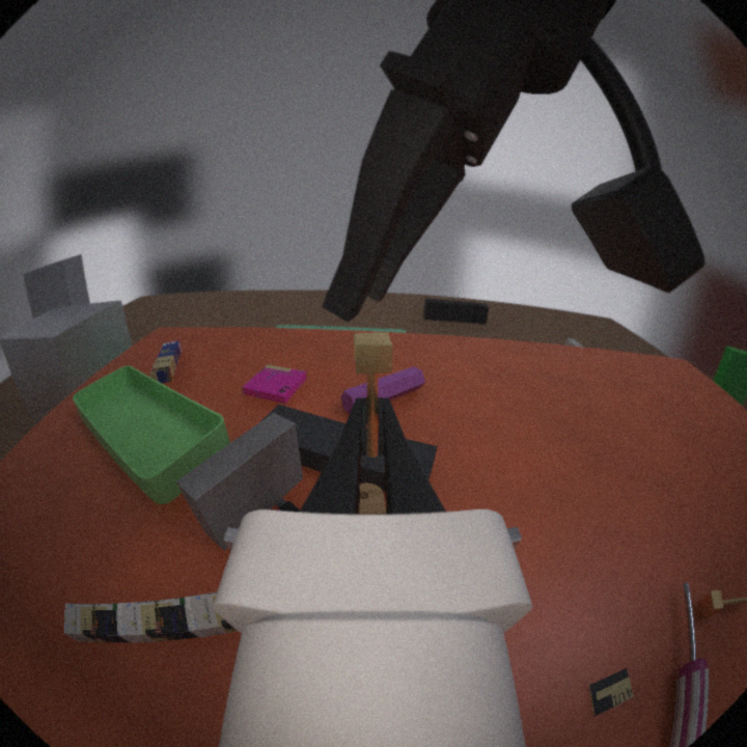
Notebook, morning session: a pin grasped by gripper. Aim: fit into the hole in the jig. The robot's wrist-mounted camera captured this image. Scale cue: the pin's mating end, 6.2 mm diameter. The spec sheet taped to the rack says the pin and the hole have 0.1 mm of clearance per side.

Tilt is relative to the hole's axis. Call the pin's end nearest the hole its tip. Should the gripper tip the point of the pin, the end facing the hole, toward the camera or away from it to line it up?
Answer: Away from it
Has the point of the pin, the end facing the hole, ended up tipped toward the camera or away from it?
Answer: Toward the camera
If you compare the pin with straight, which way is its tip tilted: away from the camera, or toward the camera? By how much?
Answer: Toward the camera, 2 degrees
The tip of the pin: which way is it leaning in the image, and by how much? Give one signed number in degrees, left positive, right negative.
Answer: -3°
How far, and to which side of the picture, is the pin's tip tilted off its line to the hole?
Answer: 3° to the right
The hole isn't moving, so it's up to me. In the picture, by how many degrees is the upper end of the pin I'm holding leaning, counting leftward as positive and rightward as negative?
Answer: 3°
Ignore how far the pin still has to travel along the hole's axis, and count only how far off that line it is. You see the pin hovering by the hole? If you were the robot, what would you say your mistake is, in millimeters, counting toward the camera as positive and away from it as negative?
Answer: -11 mm
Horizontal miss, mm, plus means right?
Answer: 4 mm
